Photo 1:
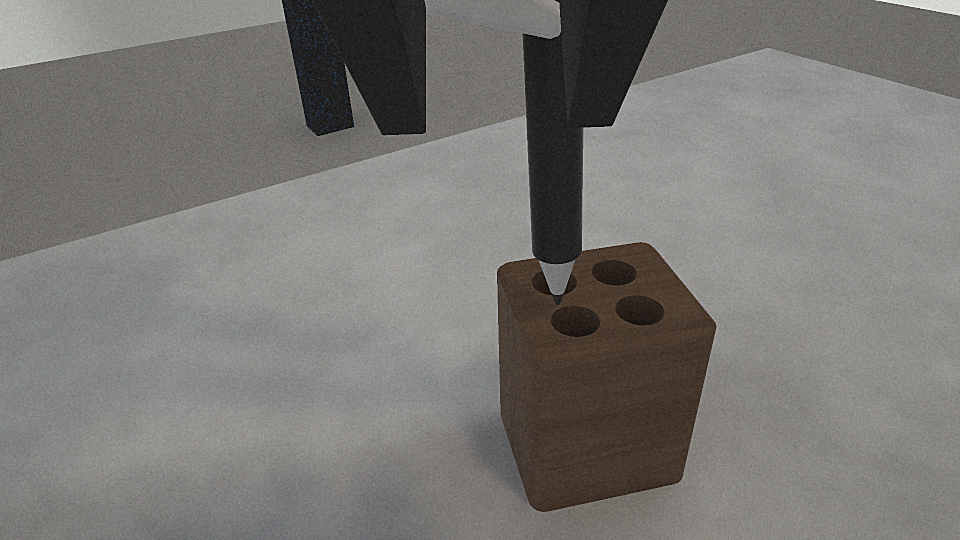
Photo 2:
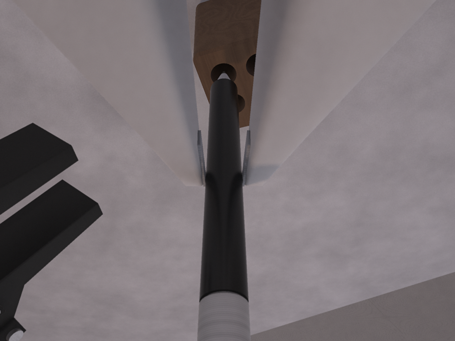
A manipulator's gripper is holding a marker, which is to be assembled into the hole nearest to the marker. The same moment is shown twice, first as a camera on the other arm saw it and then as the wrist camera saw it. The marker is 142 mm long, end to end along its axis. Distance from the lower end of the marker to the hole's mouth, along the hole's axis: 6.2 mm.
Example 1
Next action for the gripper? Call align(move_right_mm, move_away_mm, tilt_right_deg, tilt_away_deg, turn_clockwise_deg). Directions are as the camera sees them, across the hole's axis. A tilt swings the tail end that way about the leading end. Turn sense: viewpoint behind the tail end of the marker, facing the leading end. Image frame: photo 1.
align(5.2, 0.4, 3, 2, 0)
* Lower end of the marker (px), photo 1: (557, 303)
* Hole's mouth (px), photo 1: (575, 320)
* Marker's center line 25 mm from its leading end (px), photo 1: (556, 229)
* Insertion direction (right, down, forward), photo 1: [0.04, 0.82, 0.57]
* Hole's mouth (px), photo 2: (223, 75)
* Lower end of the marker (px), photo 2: (223, 72)
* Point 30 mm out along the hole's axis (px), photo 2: (225, 107)
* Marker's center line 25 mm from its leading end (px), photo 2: (223, 97)
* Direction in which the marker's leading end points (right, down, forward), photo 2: [0.00, -0.67, 0.74]
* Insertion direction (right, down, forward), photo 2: [-0.03, -0.71, 0.71]
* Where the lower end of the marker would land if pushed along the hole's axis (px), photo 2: (223, 66)
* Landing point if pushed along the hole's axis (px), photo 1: (557, 320)

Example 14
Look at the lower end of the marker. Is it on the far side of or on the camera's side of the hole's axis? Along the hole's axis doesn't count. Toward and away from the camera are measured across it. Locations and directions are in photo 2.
Camera's side

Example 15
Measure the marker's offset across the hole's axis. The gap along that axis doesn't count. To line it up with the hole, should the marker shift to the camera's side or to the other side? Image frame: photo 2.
the other side
